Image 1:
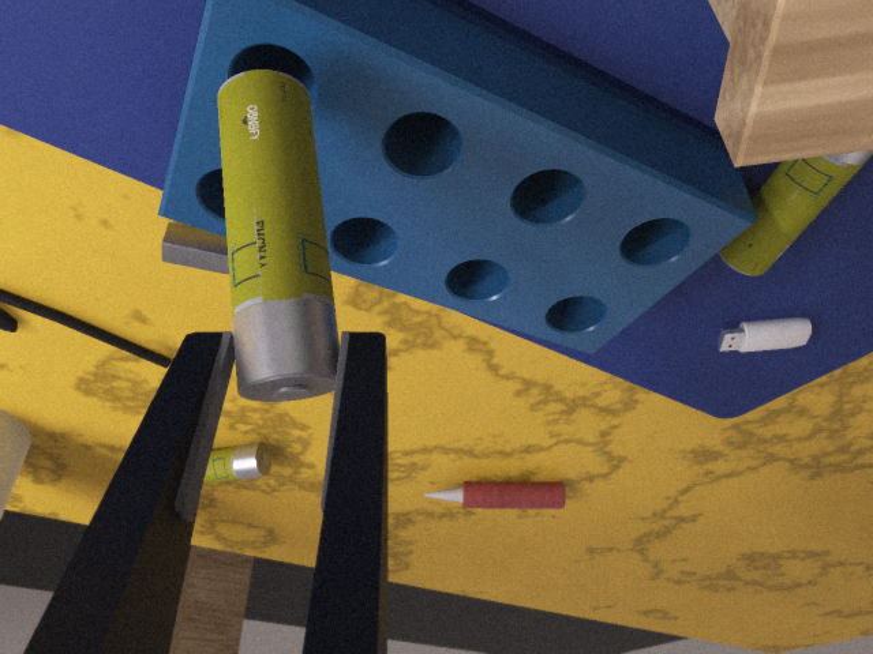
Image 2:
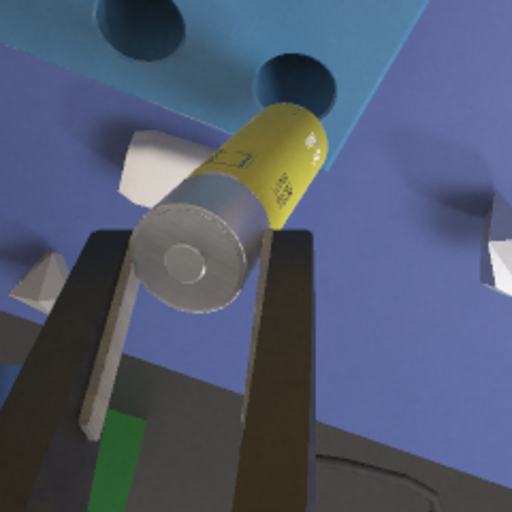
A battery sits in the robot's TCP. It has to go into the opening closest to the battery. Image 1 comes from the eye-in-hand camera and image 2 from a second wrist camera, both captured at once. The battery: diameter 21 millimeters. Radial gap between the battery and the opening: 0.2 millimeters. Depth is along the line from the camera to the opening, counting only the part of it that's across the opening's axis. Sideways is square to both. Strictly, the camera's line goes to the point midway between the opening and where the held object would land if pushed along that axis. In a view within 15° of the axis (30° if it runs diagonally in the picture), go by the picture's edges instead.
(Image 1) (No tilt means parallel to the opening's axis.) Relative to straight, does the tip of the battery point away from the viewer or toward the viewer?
toward

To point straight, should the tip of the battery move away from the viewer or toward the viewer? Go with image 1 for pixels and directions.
away

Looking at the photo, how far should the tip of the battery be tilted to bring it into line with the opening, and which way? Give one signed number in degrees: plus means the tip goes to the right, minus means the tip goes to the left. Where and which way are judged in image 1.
15°

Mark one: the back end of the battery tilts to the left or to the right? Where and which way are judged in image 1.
right

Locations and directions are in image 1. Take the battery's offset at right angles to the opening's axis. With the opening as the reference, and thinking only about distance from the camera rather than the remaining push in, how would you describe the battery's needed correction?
Further from the camera

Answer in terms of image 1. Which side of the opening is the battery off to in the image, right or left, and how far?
Left, 1.4 mm
